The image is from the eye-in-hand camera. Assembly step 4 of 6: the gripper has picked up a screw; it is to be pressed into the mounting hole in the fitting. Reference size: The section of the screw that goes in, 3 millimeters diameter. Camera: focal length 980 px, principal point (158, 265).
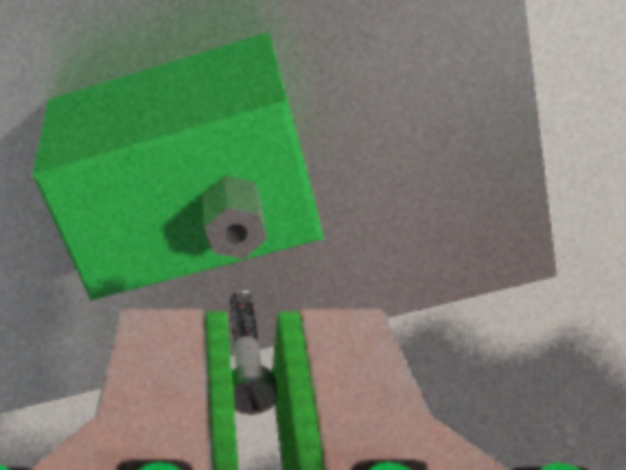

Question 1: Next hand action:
It's lined up and straight, so guide it straight in.

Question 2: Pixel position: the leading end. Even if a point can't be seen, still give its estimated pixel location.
(241, 299)

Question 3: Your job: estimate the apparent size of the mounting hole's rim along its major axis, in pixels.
24 px

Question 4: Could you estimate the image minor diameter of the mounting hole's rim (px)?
20 px

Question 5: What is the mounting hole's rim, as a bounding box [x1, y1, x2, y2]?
[224, 223, 247, 243]

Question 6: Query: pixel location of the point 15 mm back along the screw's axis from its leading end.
(250, 380)

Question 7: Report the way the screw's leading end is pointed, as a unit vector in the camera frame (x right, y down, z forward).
[0.00, -0.58, 0.82]

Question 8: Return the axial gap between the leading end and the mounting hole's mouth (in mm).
15 mm

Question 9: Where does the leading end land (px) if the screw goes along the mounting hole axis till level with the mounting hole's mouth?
(233, 231)

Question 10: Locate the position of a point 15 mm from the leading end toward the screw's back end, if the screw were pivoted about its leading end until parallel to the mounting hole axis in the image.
(250, 380)
